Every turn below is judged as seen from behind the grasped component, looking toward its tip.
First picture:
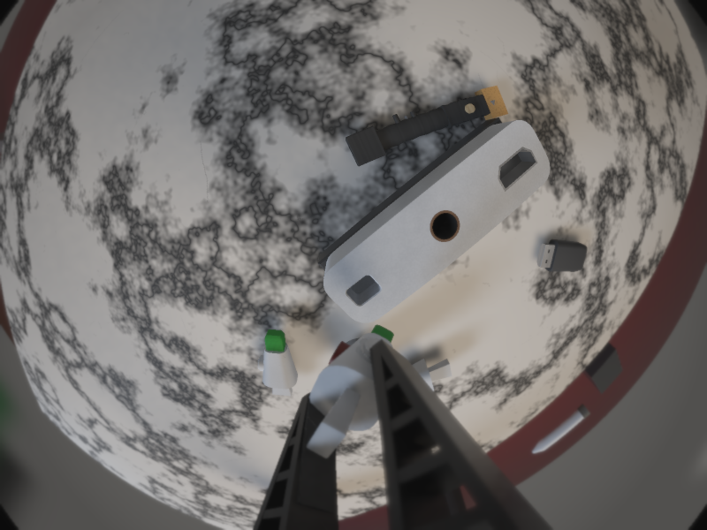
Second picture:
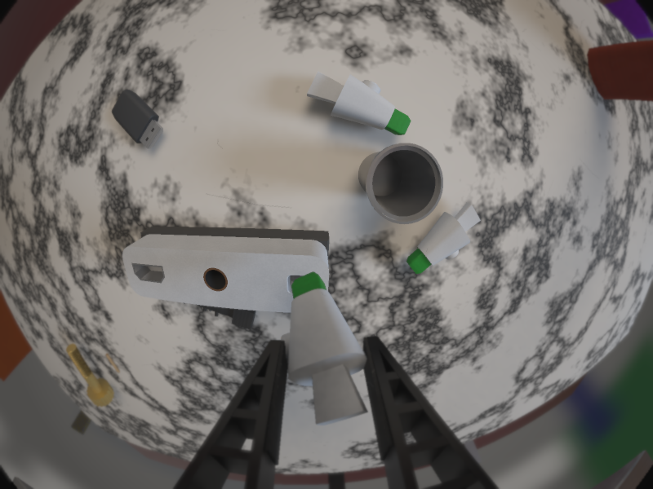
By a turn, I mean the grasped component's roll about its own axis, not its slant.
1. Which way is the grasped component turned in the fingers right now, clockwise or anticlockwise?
anticlockwise
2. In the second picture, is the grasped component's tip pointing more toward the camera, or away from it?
away
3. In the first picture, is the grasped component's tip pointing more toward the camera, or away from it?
away
